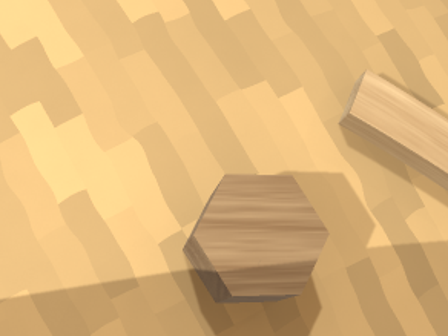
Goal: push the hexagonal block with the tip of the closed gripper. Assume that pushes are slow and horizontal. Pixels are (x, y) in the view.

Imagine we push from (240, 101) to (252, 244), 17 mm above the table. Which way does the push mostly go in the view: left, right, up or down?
down

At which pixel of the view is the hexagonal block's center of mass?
(252, 241)

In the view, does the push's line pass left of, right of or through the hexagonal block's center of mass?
Through it

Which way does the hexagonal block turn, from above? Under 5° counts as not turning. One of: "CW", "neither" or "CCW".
neither
